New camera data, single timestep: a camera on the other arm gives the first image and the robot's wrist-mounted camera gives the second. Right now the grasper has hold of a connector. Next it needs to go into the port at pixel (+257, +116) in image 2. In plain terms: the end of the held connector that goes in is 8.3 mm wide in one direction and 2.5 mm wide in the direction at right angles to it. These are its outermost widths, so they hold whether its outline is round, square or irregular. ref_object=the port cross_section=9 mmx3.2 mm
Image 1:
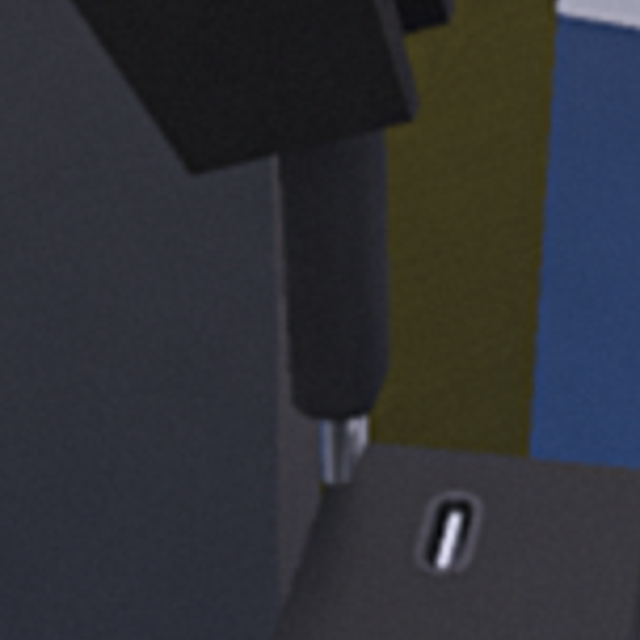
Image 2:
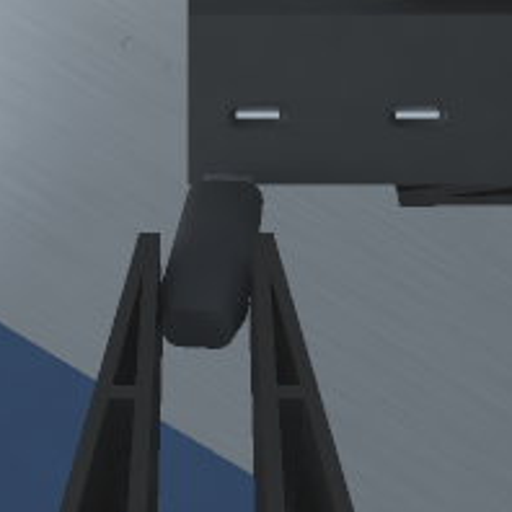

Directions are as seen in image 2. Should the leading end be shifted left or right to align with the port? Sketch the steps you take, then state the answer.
Leading end at (229, 181), port at (257, 116)
Gap along the axis ≈ 3.0 mm
Pushed straight in, it lands at (228, 174)
Its miss has a component of 33.3 px left
Scale that way ≈ 6.37 px/mm
Offset = 33.3 / 6.37 = 5.2 mm
So: Right
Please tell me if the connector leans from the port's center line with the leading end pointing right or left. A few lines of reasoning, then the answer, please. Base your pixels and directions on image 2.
Leading end at (229, 181)
30 mm back along its center line: (210, 270)
If it were straight, that would be at (233, 271)
The difference has a component of 22.8 px left
At about 7.46 px/mm, that's 22.8 / 7.46 = 3.1 mm
Its rear end leans asin(3.1 / 30) = 6° that way, so its leading end points right
So: Right
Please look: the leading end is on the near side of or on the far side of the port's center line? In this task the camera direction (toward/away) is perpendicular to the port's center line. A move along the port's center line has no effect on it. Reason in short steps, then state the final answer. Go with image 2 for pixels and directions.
Image 2: leading end at (229, 181), port at (257, 116)
Image 1: leading end at (344, 459), port at (448, 532)
Let g be the gap along the axis, d the offset away from image 2's camera, and s the offset to the right in image 2
s ≈ -5.2 mm
In image 2 it looks 9.6 mm out along the axis: 0.35 g + 0.94 d + 0.04 s = 9.6
In image 1 it looks 6.3 mm out along the axis: 0.76 g + 0.07 d - 0.64 s = 6.3
Solving: g = 3.1 mm, d = 9.3 mm
So: Far side
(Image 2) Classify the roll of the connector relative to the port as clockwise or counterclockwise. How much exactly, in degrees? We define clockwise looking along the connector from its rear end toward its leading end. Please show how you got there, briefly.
Across its leading end, its midline runs from (203, 180) to (255, 182)
Matched to the port, that would run from (203, 180) to (255, 182)
So it's rolled about 0°
So: 0°
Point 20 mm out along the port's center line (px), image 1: (444, 330)
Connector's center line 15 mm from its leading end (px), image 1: (338, 299)
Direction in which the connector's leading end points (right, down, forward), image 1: [0.02, 0.77, 0.63]
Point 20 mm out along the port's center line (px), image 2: (263, 166)
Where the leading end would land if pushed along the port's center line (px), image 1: (346, 487)
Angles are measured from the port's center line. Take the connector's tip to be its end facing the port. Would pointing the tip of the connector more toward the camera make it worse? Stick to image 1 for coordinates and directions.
Yes
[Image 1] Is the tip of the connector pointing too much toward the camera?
Yes
